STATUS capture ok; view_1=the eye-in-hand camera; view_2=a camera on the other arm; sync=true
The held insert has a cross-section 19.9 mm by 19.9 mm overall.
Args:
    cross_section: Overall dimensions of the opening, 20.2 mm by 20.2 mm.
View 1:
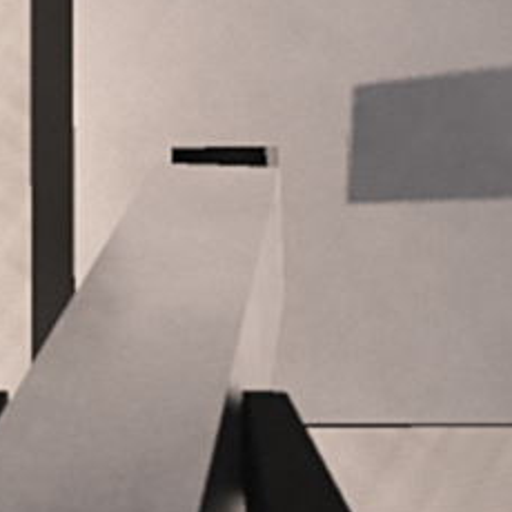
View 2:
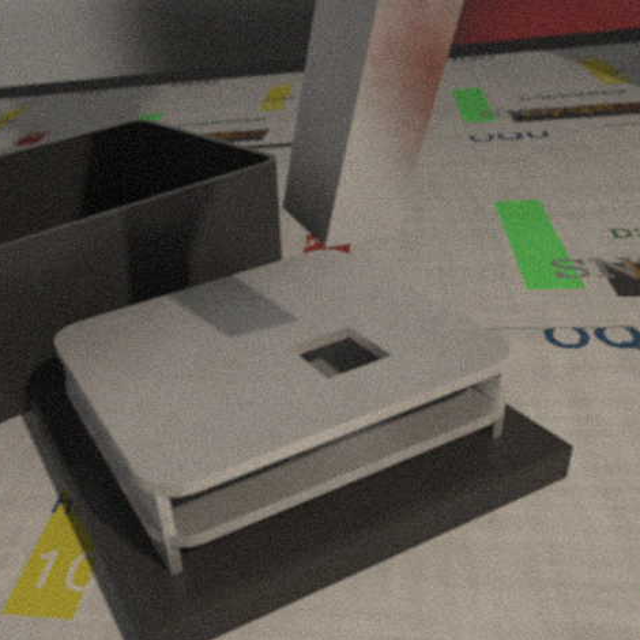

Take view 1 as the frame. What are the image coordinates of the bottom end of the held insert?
(218,229)
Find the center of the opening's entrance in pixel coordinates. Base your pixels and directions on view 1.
(226,201)
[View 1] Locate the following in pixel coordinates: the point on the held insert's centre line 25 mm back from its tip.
(196,289)
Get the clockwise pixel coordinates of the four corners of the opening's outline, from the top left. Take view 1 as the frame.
(171,147), (277,146), (281,257), (173,258)
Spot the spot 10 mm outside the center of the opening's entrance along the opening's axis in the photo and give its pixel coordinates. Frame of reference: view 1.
(231,211)
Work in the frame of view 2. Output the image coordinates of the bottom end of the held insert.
(338,221)
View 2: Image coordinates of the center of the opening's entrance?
(339,351)
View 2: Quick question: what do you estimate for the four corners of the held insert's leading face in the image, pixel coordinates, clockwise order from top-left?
(282,207), (350,198), (396,235), (325,247)
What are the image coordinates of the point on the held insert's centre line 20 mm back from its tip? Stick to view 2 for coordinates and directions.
(356,138)
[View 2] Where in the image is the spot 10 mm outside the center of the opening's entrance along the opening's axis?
(338,319)
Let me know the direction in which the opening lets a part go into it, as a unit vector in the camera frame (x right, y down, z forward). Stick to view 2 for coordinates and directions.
[0.12, 0.82, 0.56]
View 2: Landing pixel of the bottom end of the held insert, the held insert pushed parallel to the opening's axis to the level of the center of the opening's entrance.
(340,361)
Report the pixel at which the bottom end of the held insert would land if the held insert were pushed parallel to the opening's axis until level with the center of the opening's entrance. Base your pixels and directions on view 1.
(201,187)
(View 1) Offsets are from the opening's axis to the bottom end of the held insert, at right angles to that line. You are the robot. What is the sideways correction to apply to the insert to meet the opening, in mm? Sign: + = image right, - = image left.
+5 mm
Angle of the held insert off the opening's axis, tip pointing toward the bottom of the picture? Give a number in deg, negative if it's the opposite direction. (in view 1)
-7
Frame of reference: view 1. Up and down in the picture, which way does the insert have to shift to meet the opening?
Down
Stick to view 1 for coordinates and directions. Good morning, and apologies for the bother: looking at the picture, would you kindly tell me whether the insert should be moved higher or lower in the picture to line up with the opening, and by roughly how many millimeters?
Lower, by 3 mm
